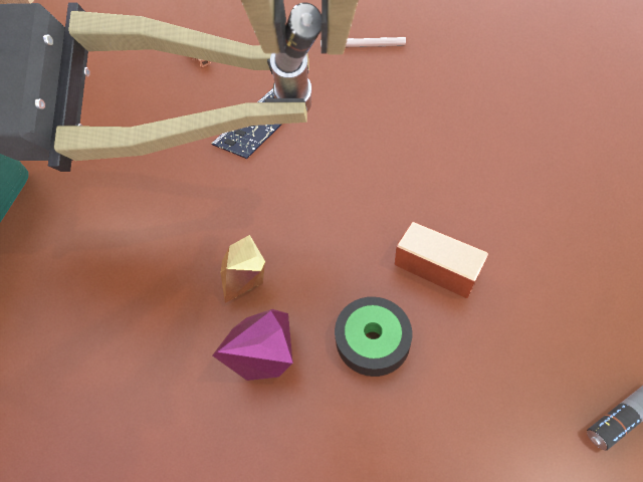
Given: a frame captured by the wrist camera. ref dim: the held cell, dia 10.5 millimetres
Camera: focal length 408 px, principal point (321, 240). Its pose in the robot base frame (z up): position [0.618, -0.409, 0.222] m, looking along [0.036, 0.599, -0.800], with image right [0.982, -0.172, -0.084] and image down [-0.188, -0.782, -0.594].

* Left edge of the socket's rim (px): (274, 61)
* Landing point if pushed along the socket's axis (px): (290, 81)
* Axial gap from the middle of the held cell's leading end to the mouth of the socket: 18 mm
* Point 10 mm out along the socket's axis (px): (287, 46)
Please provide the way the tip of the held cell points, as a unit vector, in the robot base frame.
[-0.14, 0.75, -0.65]
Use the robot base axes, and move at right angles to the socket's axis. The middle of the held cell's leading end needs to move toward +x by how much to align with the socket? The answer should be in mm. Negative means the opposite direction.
+1
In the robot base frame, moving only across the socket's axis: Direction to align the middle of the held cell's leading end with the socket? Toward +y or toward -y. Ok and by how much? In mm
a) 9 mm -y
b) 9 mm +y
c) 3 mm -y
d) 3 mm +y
b
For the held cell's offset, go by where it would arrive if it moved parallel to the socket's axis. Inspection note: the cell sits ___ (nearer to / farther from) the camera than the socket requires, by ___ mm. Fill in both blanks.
Nearer to, 11 mm
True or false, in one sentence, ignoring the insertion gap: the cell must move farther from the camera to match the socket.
True, it must move farther from the camera.
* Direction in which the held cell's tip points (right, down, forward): [-0.21, -0.17, 0.96]
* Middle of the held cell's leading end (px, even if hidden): (288, 58)
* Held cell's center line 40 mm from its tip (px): (304, 25)
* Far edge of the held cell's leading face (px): (287, 45)
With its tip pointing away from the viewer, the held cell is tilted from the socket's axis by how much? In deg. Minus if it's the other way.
+19
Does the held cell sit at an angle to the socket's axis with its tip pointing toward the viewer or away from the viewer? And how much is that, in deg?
Away, 19 deg
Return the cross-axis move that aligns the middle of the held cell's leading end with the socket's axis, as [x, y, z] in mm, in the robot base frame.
[1.0, 9.2, 5.3]
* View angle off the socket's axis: 31 deg
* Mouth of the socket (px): (288, 60)
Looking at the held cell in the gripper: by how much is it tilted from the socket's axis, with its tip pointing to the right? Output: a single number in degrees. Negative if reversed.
-9
